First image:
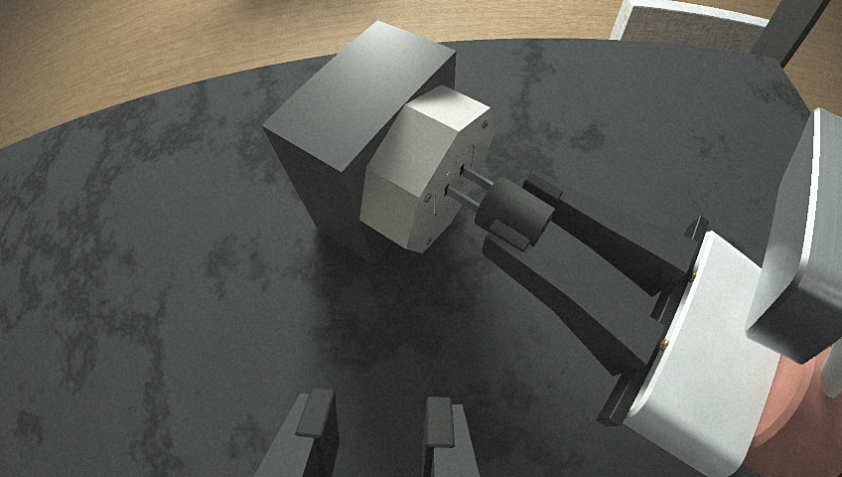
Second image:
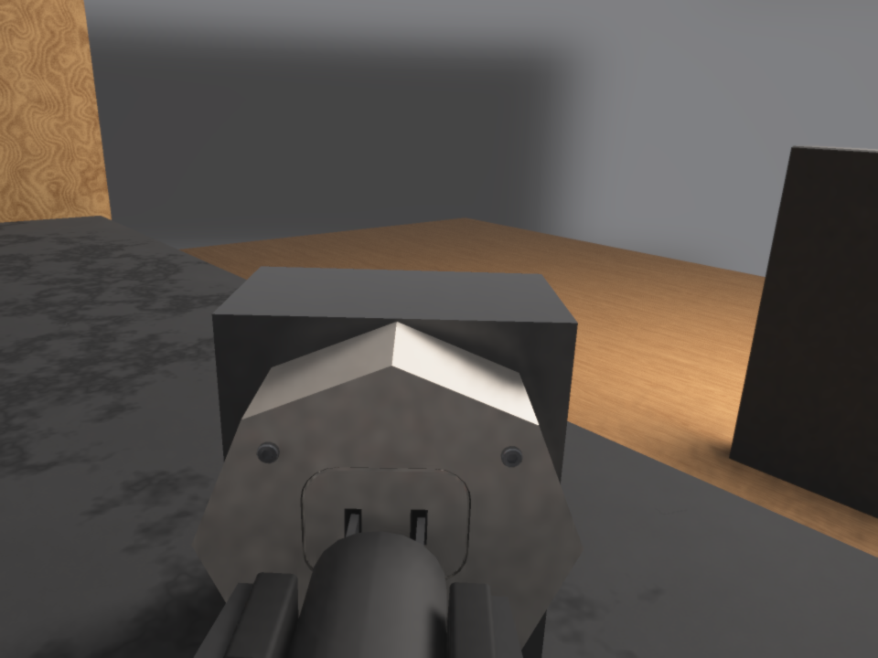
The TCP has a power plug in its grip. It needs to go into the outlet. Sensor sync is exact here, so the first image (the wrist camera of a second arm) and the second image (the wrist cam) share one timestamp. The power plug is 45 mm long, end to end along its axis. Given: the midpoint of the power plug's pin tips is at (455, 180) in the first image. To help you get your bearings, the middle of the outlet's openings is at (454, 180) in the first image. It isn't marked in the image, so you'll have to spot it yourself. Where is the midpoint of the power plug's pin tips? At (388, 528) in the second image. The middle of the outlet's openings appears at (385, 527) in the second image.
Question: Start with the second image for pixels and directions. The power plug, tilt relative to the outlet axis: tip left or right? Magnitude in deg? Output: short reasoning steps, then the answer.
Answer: Tip at (388, 528)
20 mm back along its center line: (377, 603)
If it were straight, that would be at (382, 603)
The difference has a component of 5.0 px left
At about 6.11 px/mm, that's 5.0 / 6.11 = 0.8 mm
Its rear end leans asin(0.8 / 20) = 2° that way, so its tip points right
=> Right, 2°
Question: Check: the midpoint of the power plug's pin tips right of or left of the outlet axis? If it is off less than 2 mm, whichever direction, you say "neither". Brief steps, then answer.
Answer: Tip at (388, 528), outlet at (385, 527)
Gap along the axis ≈ 0.4 mm
Pushed straight in, it lands at (388, 527)
Its miss has a component of 2.2 px right
Scale that way ≈ 5.16 px/mm
Offset = 2.2 / 5.16 = 0.4 mm
=> neither
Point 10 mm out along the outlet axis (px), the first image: (473, 190)
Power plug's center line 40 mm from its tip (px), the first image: (532, 227)
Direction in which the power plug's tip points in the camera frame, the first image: [-0.80, -0.54, 0.26]
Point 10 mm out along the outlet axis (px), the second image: (383, 561)
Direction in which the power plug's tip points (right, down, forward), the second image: [0.01, -0.32, 0.95]
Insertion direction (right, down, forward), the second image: [-0.03, -0.32, 0.95]
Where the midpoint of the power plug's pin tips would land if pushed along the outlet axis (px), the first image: (454, 179)
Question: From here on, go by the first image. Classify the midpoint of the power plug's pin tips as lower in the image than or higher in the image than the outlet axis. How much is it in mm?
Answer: Higher, 0.4 mm
